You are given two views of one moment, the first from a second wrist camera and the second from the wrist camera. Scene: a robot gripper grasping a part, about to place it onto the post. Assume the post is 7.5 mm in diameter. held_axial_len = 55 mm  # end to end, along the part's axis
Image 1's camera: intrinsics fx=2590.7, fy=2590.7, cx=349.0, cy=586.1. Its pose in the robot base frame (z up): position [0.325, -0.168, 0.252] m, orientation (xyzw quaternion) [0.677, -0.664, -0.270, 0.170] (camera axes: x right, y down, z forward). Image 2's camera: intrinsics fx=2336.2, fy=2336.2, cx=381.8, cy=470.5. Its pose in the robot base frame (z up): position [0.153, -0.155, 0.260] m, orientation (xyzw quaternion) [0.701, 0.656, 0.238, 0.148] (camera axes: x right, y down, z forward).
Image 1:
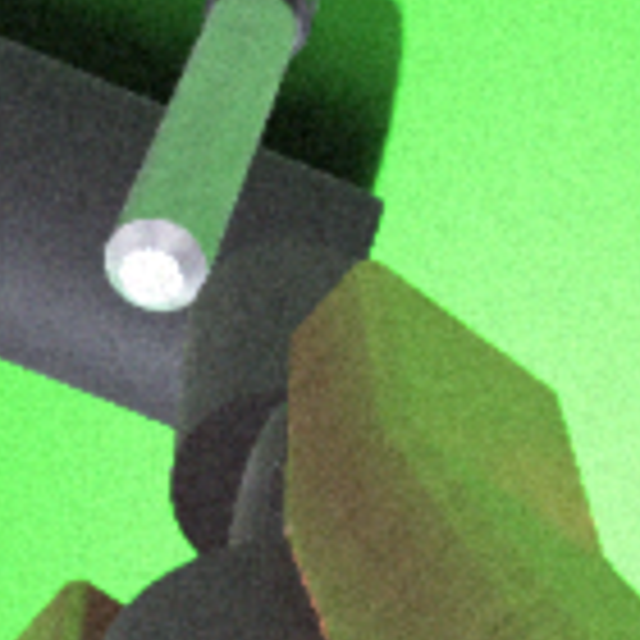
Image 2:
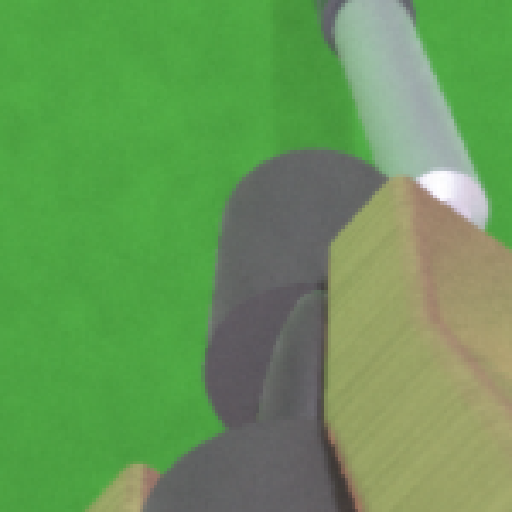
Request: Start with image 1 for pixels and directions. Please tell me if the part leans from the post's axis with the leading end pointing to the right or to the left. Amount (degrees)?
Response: 7° left
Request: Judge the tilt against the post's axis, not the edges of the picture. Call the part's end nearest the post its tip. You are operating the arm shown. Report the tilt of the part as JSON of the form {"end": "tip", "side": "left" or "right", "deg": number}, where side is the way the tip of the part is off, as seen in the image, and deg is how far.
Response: {"end": "tip", "side": "left", "deg": 7}
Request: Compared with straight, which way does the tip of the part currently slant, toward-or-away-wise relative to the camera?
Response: Away from the camera
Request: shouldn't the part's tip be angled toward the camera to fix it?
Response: yes
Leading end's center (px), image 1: (292, 334)
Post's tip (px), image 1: (151, 276)
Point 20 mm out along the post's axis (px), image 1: (89, 428)
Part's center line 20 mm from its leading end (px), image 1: (286, 486)
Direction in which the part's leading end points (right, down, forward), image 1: [0.00, -0.56, 0.83]
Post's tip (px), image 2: (445, 222)
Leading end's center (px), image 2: (316, 233)
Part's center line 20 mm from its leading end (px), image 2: (309, 369)
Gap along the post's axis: 3.9 mm
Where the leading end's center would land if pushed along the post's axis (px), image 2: (310, 212)
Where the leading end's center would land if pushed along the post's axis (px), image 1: (300, 307)
